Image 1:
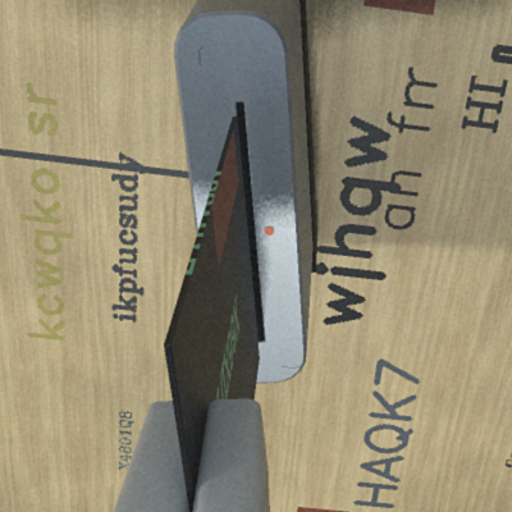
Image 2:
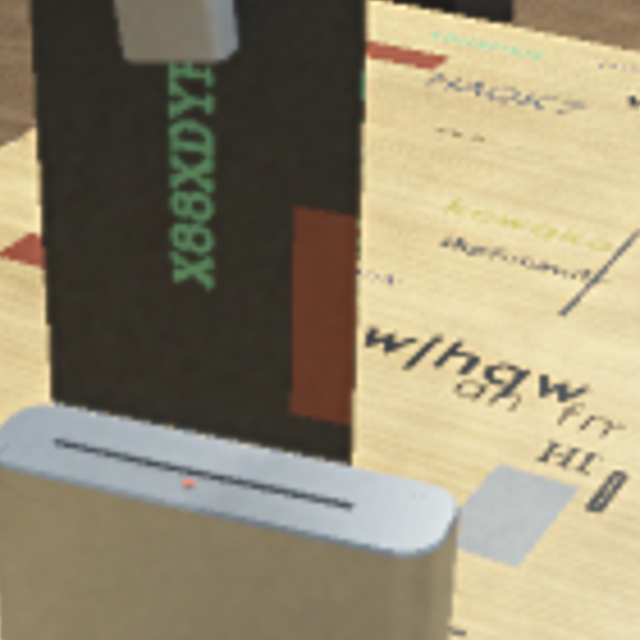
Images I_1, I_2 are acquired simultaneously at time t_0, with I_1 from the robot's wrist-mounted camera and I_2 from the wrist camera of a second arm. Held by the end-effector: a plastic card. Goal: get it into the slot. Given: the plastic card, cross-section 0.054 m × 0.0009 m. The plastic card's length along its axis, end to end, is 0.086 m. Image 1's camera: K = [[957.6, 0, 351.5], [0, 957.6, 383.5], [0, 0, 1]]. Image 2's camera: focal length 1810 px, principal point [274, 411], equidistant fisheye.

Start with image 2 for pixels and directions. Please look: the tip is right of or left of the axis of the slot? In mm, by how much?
0 mm

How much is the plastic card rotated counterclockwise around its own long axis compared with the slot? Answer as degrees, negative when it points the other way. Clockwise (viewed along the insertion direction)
0
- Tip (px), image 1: [247, 246]
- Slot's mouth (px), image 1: [251, 230]
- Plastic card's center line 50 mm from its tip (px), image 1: [222, 376]
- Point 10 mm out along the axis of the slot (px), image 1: [247, 250]
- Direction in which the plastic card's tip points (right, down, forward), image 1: [-0.01, -0.54, 0.84]
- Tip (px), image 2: [197, 433]
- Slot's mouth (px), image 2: [197, 472]
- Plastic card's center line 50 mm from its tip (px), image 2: [193, 154]
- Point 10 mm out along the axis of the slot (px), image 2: [197, 421]
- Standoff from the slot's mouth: 8 mm
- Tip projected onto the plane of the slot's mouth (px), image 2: [198, 471]
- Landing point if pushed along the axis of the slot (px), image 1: [250, 231]
